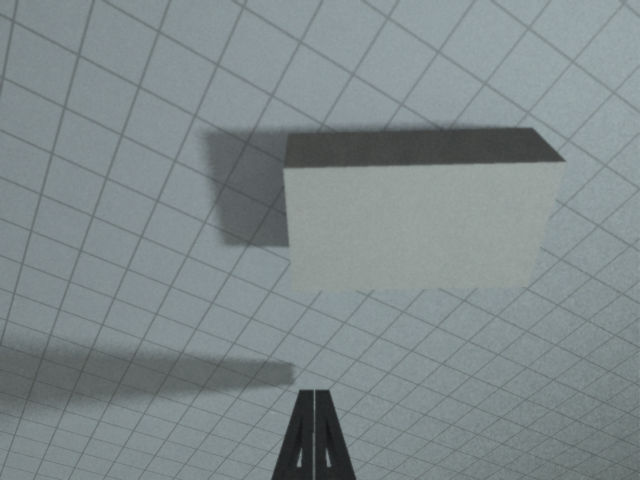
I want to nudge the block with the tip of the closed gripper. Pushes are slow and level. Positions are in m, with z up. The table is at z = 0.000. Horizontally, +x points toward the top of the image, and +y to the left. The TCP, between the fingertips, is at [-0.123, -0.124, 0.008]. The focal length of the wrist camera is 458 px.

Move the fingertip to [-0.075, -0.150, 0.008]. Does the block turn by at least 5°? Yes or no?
Yes

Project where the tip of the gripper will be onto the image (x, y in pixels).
[454, 237]
